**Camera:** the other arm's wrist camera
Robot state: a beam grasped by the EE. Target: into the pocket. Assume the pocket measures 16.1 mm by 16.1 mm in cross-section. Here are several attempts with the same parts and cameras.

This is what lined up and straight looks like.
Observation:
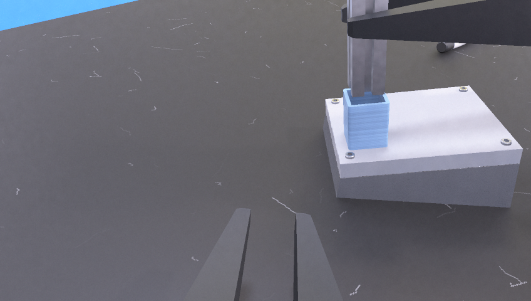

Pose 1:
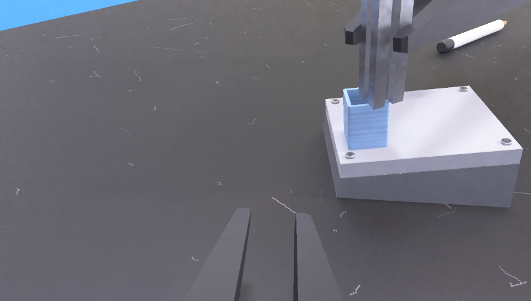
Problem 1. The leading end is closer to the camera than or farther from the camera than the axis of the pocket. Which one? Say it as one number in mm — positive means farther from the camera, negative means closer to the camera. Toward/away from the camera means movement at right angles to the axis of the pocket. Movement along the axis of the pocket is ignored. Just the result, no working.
-5.2
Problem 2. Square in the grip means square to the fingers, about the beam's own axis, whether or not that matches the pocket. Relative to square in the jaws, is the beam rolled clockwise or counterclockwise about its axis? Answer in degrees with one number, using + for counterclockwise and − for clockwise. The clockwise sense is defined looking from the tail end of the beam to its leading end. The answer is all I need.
-32
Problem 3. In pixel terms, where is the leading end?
(380, 96)
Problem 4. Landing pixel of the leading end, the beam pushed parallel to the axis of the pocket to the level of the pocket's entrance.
(380, 100)
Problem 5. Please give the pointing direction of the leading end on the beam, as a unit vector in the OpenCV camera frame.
[0.12, 0.73, 0.68]

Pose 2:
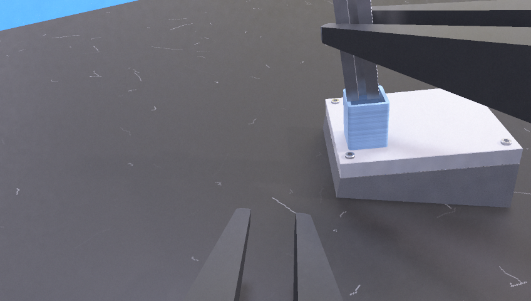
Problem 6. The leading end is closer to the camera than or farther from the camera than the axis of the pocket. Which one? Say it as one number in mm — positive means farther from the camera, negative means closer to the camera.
1.4
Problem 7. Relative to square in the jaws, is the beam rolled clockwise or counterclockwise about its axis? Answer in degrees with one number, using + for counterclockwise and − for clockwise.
30
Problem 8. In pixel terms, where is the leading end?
(362, 91)
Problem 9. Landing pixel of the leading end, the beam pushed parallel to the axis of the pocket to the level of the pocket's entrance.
(362, 94)
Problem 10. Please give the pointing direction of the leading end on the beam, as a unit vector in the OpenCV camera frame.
[0.22, 0.78, 0.58]

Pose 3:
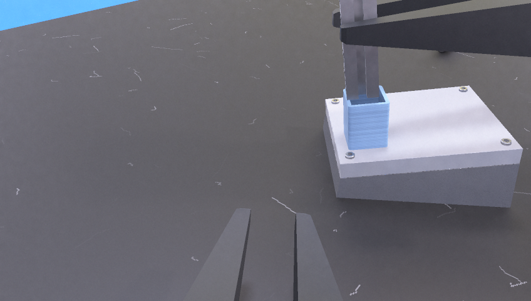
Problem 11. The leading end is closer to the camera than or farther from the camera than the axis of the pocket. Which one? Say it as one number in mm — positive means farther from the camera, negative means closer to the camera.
0.7
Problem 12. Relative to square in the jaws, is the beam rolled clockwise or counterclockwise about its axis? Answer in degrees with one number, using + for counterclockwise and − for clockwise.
-8
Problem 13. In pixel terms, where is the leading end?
(361, 91)
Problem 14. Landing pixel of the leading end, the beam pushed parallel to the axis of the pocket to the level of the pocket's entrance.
(361, 95)
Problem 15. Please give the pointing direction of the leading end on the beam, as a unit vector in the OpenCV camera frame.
[0.16, 0.83, 0.54]

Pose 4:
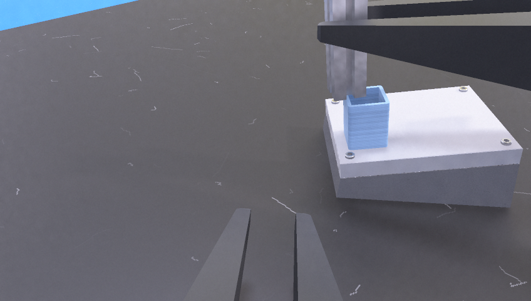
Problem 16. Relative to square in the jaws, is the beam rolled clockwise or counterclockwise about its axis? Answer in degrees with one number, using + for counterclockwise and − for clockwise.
26
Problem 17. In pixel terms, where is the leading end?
(346, 92)
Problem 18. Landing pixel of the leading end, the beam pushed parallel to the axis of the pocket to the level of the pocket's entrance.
(346, 97)
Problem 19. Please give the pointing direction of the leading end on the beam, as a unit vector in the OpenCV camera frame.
[0.11, 0.83, 0.55]

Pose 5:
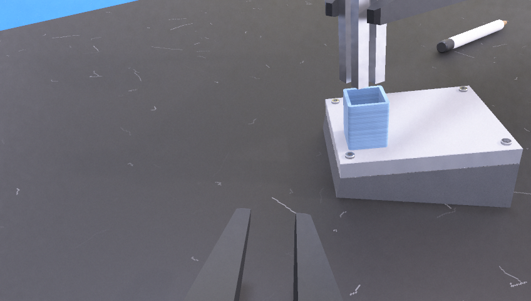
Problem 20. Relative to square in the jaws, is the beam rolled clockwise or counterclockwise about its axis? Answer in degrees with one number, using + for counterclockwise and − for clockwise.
-19
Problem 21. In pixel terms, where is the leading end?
(361, 80)
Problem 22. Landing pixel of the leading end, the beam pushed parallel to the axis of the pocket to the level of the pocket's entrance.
(361, 96)
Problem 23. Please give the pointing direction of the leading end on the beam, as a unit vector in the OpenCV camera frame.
[0.10, 0.86, 0.51]

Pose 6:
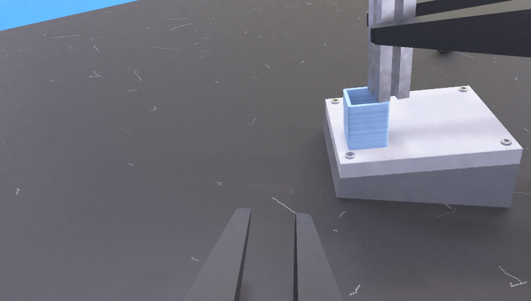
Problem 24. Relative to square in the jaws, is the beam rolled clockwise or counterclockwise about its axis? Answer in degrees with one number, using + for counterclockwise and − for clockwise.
15
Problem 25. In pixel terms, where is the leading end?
(387, 93)
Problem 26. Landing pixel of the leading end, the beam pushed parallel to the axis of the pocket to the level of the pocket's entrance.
(387, 93)
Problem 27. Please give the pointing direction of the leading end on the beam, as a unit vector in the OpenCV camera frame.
[0.11, 0.83, 0.55]

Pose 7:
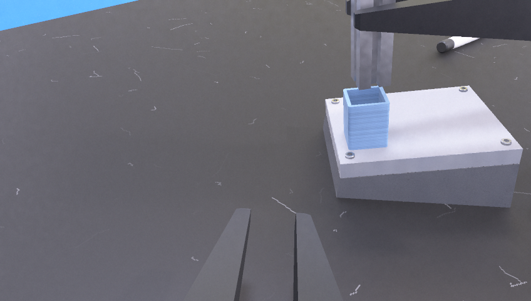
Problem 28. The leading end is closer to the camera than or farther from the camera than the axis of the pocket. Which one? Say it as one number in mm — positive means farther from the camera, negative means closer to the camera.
2.9
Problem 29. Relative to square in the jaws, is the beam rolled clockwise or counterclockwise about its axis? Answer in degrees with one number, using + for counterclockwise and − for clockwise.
4
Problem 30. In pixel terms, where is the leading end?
(370, 80)
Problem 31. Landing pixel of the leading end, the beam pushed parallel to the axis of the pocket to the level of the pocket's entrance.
(370, 93)
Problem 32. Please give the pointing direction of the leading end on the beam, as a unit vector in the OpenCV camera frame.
[0.11, 0.81, 0.58]
